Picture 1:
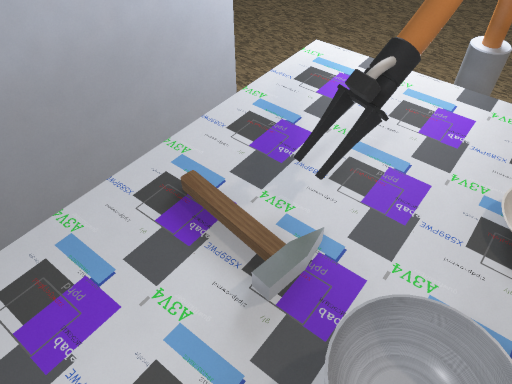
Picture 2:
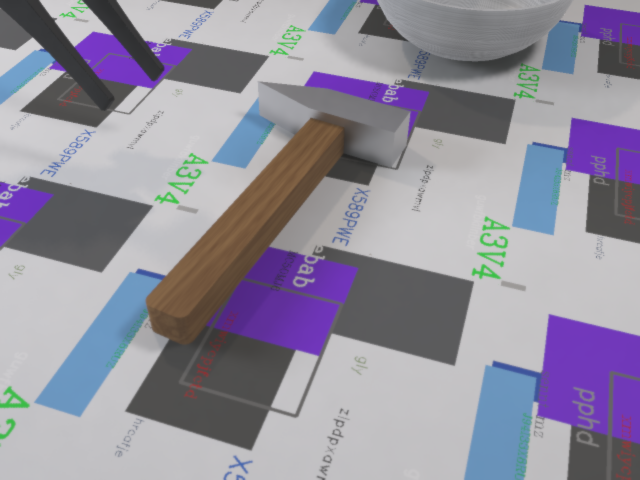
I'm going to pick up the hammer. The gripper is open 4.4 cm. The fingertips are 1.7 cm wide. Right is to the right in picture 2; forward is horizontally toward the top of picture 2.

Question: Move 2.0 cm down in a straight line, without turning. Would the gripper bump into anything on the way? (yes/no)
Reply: no
